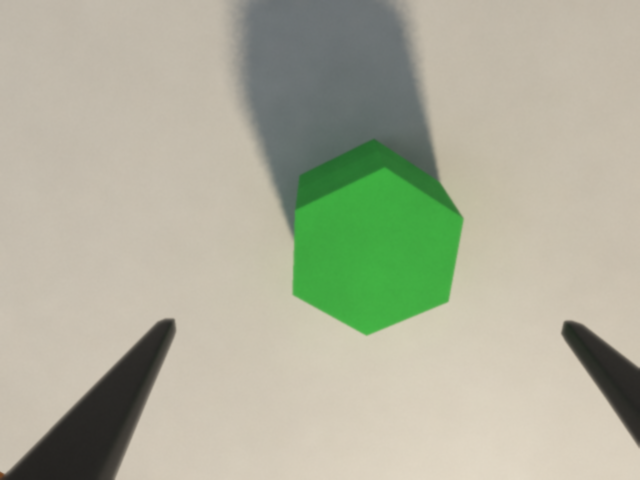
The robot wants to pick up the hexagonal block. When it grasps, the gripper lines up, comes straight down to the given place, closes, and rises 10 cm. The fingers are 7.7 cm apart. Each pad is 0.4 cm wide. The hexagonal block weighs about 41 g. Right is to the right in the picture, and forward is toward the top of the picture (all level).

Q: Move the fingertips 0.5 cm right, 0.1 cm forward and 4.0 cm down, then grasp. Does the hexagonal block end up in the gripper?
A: Yes.

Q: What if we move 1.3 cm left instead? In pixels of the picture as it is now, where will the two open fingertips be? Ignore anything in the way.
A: (112, 325) and (499, 327)
